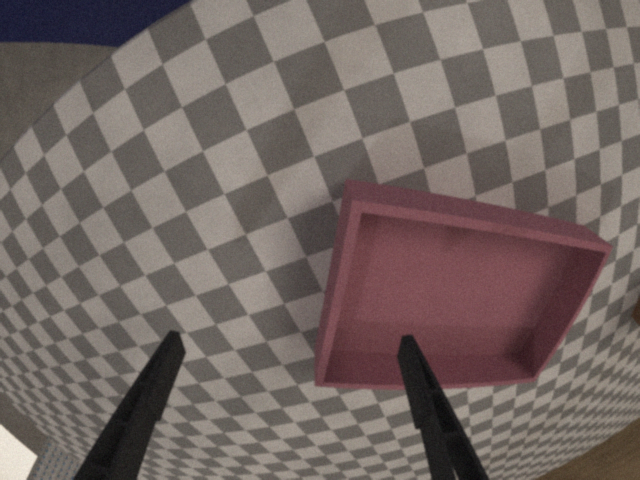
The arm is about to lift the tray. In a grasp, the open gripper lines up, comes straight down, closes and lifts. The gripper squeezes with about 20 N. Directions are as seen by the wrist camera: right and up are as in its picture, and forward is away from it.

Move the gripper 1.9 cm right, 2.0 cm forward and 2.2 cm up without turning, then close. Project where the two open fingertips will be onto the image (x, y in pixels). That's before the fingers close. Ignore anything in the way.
(234, 286) and (428, 286)

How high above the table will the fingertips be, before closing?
1.0 cm

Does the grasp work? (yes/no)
yes
